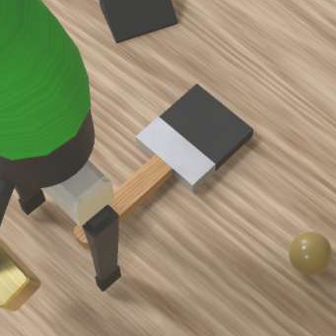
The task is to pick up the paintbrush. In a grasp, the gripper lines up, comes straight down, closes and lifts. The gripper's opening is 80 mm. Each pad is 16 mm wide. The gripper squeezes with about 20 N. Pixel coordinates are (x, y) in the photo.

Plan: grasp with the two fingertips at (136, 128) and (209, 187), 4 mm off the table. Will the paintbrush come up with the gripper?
Yes
